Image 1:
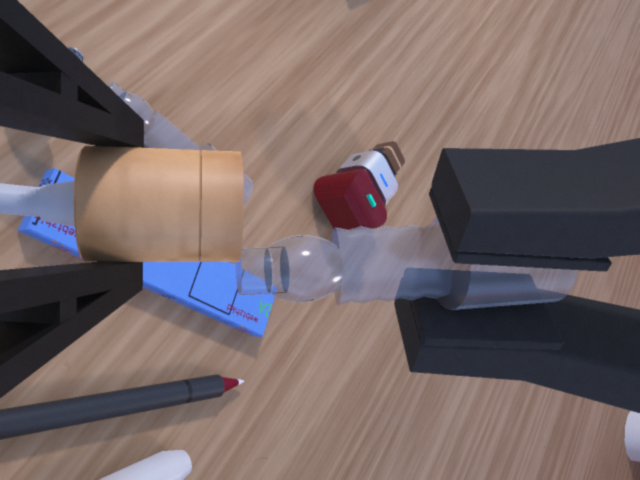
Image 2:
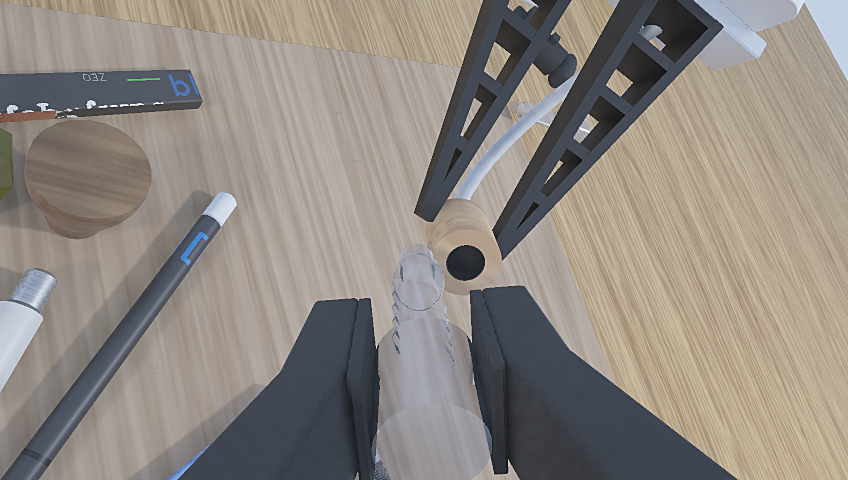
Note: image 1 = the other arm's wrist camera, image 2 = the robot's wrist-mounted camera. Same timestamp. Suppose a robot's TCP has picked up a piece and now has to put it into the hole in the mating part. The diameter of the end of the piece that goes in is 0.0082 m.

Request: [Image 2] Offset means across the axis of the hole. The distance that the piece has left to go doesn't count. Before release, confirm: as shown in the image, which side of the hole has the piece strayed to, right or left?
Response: Left

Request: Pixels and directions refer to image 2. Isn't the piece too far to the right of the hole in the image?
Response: No

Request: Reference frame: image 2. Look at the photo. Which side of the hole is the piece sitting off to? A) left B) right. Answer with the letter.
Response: A

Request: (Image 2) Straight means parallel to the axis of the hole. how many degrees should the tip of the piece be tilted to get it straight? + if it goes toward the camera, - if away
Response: -4°

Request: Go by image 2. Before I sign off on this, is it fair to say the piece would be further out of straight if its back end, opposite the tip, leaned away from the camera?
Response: Yes

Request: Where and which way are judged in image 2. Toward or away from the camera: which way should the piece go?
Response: Away from the camera

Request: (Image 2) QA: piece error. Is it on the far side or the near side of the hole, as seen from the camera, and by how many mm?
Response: Near side, 4 mm
